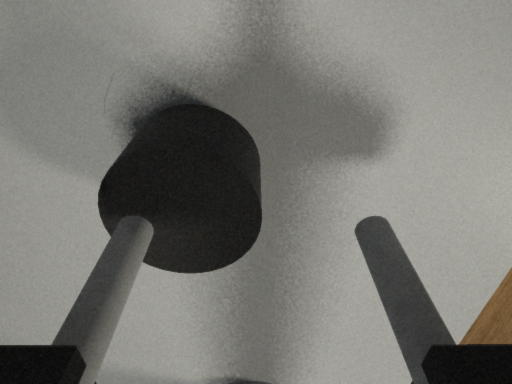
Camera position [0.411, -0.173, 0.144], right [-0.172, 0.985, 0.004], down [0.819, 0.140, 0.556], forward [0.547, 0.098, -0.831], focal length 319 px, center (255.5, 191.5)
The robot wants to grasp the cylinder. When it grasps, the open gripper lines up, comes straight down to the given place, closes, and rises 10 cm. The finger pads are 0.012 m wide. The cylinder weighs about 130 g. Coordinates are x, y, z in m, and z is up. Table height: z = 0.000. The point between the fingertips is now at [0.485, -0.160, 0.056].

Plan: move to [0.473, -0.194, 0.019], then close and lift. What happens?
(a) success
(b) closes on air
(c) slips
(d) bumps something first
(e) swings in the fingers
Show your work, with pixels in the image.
Open fingertips: [96, 140] and [265, 140]
Their height above the table: 0.019 m
Way in: clear.
The fingers overlap it by 0.024 m from their tips.
They meet a corner or a slope.
That's too steep for friction to hold.
Answer: c

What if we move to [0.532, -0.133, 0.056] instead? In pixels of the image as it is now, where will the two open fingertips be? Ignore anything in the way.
[214, 314] and [375, 314]

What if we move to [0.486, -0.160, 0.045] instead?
[161, 212] and [346, 212]
